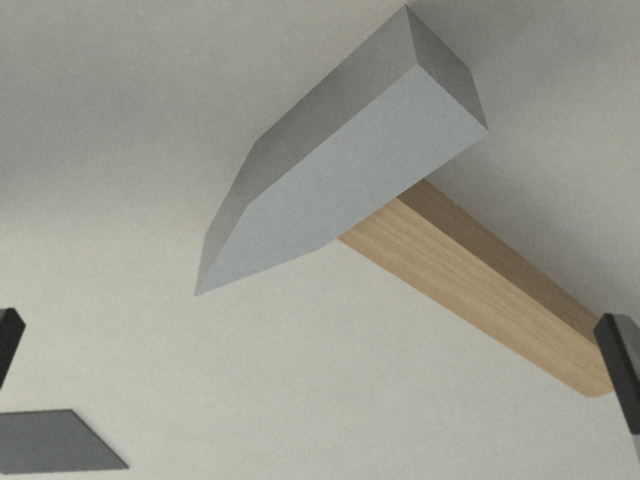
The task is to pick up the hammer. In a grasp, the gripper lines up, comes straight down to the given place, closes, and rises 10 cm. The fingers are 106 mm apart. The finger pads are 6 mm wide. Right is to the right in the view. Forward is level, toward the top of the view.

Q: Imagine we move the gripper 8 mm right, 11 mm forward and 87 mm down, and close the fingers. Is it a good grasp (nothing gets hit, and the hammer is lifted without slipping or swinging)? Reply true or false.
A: false

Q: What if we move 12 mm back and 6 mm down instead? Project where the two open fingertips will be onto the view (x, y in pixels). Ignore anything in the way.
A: [54, 325] and [567, 330]
